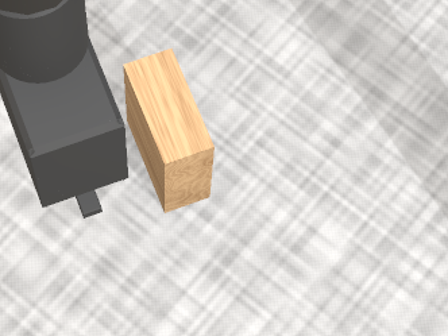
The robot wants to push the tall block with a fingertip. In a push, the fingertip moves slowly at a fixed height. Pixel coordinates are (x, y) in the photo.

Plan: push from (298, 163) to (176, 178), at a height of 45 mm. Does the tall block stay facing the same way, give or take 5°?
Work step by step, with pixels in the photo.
In the photo, it goes mostly left.
The center of mass is at (168, 133). Projected to the push's height, it's at (168, 125).
The push's line passes below the center of mass.
Pushing left, below the center of mass, turns it clockwise.
Answer: No
